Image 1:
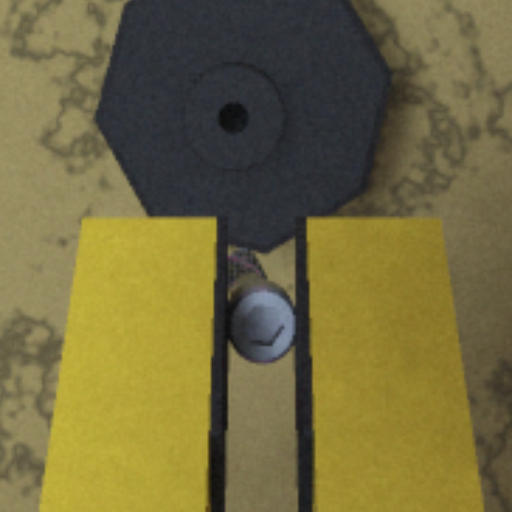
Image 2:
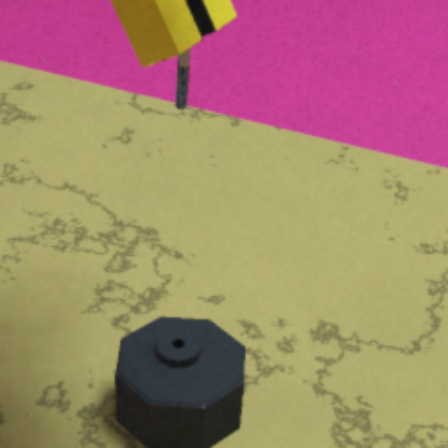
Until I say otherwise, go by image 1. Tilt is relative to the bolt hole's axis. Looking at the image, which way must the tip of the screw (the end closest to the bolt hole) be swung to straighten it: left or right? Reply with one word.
right

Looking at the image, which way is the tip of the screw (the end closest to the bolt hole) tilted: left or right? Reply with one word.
left

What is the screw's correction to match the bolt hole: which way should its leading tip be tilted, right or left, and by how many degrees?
Right, 4 degrees

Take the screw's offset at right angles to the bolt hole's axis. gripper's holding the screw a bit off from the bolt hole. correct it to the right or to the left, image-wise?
to the left

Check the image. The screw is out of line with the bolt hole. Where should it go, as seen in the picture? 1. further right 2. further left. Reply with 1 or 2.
2

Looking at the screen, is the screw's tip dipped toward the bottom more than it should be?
Yes

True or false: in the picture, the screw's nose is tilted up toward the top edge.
False

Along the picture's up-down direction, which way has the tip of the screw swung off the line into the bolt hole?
Downward
